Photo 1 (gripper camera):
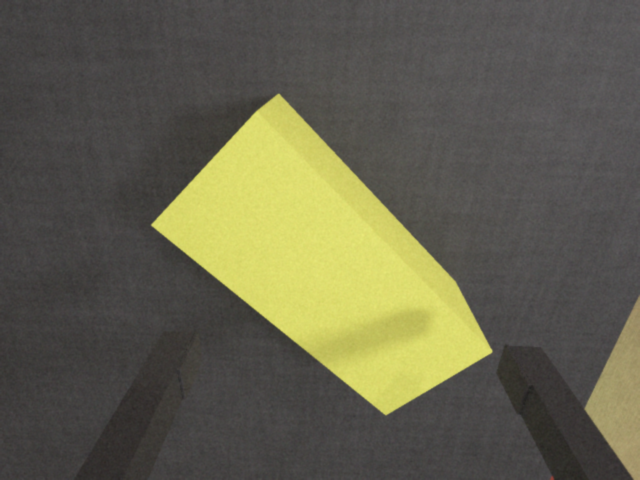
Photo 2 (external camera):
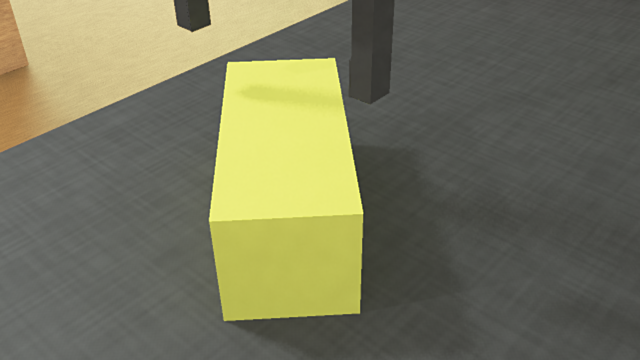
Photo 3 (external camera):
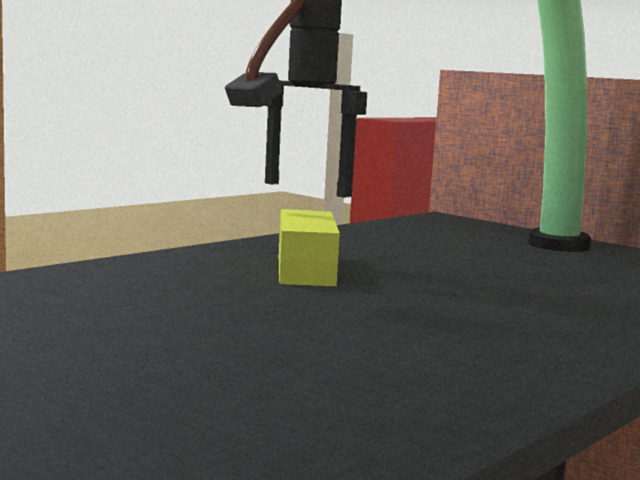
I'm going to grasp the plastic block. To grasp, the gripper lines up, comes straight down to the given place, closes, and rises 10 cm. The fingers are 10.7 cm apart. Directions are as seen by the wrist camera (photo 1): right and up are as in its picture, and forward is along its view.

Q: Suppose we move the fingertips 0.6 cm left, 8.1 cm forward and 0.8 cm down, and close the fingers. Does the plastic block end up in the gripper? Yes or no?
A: No

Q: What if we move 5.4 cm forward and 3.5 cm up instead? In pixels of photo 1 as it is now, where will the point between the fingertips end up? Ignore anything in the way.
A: [341, 250]

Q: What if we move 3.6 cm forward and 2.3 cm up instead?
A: [343, 278]

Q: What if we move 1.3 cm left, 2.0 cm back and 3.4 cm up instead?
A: [313, 261]

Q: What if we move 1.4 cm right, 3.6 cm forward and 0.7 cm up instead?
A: [373, 312]

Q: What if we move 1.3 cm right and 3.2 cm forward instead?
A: [373, 330]

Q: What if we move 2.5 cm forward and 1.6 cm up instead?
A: [345, 296]

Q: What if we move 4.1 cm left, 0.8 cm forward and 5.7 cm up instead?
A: [238, 196]

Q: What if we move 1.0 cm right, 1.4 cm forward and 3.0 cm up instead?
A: [372, 264]
